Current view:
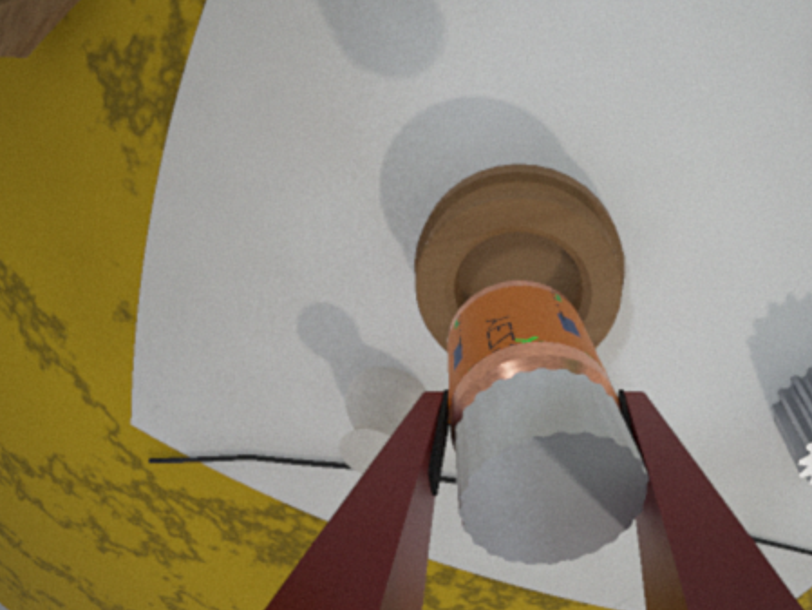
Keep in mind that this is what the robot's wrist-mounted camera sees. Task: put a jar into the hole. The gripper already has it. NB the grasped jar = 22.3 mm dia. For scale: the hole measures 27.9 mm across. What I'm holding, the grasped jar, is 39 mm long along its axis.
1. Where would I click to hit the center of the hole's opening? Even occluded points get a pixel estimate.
(518, 295)
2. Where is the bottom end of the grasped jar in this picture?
(514, 337)
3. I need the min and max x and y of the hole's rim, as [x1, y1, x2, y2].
[453, 235, 583, 349]
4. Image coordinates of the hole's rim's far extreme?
(515, 350)
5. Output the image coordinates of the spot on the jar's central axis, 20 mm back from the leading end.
(531, 408)
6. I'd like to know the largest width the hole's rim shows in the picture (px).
130
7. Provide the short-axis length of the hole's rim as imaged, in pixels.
114
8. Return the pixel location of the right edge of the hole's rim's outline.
(583, 299)
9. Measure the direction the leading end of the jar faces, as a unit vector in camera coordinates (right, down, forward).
[-0.15, -0.38, 0.91]
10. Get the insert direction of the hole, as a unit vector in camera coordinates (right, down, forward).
[0.00, -0.44, 0.90]
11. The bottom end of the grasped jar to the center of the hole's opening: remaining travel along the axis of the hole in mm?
26 mm
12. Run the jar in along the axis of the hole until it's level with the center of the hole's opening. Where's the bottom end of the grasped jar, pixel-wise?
(518, 267)
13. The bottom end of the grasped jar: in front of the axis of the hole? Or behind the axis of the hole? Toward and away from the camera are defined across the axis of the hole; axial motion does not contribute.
In front
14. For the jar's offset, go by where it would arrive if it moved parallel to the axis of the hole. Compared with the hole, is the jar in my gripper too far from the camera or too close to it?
It's too close to the camera.
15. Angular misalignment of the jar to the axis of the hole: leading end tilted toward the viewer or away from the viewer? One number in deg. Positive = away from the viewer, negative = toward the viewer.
4
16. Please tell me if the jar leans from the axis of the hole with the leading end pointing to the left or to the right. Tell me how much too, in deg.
8° left
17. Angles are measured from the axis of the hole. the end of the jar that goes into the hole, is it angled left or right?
left
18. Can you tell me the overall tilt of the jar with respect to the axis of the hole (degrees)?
9
